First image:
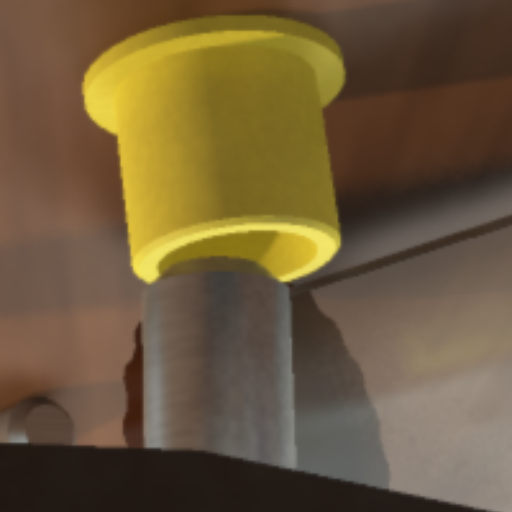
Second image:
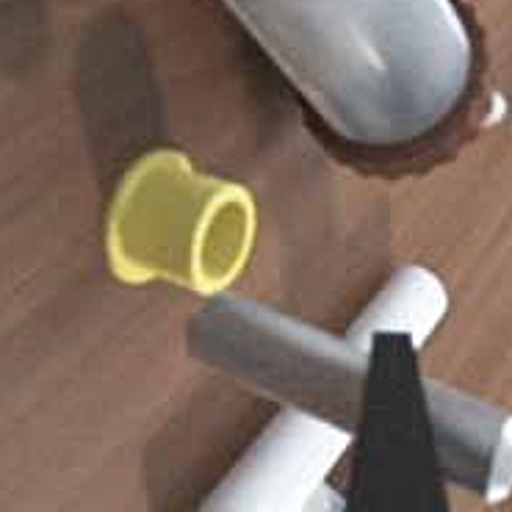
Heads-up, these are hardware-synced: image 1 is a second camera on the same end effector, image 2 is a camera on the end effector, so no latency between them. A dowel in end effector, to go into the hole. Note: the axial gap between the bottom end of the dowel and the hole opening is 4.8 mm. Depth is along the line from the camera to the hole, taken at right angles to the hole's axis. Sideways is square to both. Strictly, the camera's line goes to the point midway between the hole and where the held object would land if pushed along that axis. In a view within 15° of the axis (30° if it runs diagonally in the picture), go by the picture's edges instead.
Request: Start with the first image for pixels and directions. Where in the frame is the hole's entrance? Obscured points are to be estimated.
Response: [237, 260]
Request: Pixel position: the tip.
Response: [215, 272]
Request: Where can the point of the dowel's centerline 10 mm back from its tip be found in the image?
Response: [219, 431]
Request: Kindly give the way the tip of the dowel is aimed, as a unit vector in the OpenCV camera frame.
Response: [-0.04, -0.97, 0.24]
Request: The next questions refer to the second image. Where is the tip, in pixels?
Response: [200, 320]
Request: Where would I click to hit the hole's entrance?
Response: [224, 239]
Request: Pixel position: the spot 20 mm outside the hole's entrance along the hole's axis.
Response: [349, 282]
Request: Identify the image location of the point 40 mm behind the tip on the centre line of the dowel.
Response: [496, 456]
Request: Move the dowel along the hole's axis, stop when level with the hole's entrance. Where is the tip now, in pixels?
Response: [171, 308]
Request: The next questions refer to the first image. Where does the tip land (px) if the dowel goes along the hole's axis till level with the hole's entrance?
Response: [206, 199]
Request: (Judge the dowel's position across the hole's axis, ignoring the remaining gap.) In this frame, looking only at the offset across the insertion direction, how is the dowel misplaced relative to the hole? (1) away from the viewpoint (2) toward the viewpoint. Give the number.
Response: 2
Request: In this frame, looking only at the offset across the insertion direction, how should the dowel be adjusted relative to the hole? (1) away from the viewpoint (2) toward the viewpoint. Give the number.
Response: 1
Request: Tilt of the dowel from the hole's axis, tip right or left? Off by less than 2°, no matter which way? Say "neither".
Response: Right
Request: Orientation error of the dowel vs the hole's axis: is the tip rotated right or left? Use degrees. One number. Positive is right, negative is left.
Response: 6
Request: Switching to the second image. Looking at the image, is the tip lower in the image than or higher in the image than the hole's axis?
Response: Lower
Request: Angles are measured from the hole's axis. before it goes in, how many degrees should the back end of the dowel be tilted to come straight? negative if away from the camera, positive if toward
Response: +5°
